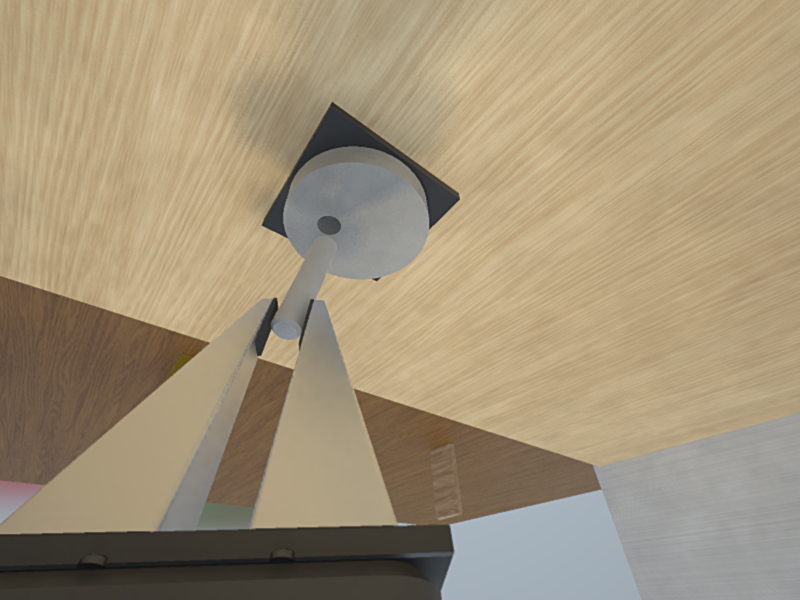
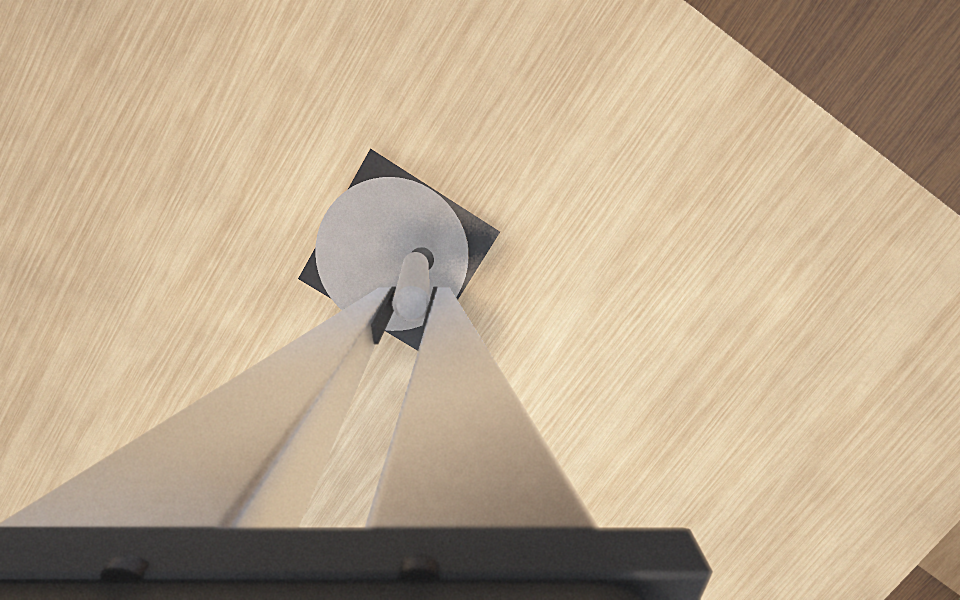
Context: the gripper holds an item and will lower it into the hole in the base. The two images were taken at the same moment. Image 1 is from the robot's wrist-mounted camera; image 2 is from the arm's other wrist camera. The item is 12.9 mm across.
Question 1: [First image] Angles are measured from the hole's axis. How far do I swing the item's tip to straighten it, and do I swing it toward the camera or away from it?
7.9°, toward the camera
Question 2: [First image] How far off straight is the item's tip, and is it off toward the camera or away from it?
7.9°, away from the camera
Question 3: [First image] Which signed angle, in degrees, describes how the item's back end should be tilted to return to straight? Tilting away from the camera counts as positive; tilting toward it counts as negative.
+7.9°
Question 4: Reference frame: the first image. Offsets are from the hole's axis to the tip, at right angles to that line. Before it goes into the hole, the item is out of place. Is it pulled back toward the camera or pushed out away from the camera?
Pulled back
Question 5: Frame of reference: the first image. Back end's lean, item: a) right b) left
b
